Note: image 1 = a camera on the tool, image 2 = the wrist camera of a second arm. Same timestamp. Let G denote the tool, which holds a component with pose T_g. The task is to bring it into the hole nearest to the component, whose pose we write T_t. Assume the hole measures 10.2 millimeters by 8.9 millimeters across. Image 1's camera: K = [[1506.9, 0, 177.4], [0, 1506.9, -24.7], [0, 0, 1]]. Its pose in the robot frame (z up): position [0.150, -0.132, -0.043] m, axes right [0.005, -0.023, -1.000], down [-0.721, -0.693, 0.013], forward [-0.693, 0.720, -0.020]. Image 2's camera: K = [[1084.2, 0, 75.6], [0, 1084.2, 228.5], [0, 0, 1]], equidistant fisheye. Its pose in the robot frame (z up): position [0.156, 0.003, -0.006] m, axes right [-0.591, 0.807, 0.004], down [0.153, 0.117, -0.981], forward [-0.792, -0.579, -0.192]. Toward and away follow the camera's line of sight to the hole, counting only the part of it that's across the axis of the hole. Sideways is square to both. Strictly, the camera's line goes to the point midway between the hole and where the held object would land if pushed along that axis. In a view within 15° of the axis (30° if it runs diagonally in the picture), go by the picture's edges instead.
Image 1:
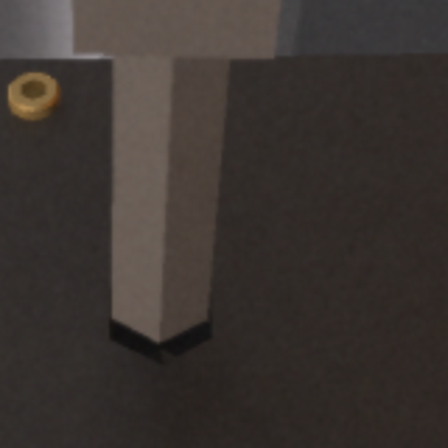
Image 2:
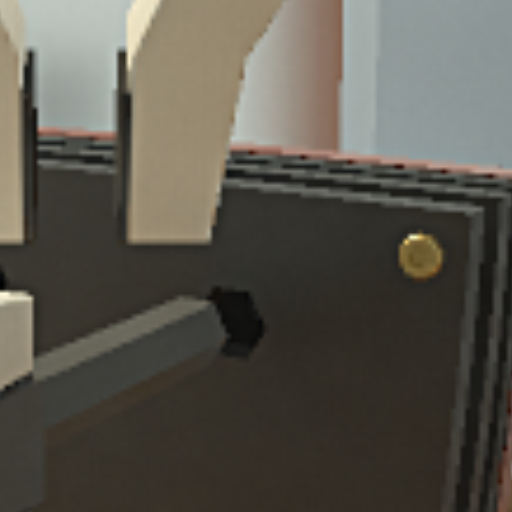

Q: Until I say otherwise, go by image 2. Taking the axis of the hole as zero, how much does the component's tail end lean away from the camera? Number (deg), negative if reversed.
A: 2.3

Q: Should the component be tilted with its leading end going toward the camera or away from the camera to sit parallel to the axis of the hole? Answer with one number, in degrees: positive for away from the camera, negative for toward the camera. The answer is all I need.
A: 2.3

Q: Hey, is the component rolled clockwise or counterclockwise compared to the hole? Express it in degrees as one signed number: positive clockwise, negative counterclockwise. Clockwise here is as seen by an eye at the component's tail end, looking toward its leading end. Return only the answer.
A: 1.4

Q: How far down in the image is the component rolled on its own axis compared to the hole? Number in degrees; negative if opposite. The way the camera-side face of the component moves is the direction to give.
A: 1.4

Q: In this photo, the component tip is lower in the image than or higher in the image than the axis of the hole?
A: Higher

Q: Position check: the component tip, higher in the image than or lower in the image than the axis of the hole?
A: Higher

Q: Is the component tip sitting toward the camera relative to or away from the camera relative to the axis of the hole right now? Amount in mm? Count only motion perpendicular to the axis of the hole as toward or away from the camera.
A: Away, 1.5 mm

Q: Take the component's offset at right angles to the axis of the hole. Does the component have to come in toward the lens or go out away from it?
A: in
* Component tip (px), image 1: (159, 294)
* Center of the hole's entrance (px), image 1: (160, 313)
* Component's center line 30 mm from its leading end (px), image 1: (170, 56)
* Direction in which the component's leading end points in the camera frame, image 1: [-0.03, 0.70, 0.71]
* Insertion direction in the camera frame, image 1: [0.00, 0.72, 0.69]
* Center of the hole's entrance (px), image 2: (230, 323)
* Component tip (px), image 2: (196, 330)
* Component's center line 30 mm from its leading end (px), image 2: (40, 403)
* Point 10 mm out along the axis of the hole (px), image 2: (190, 342)
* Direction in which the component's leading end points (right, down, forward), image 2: [0.62, -0.18, 0.77]
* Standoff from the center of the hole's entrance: 5.4 mm
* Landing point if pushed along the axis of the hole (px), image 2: (217, 320)
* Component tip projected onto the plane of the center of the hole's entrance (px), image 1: (160, 331)

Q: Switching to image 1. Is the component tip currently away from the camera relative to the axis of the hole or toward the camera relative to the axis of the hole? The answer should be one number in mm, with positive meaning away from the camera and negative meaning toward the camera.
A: -1.8

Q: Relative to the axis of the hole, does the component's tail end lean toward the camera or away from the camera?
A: Toward

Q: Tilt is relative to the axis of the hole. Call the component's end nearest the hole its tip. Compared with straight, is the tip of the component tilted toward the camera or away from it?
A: The tip is tilted 1.7° away from the camera.
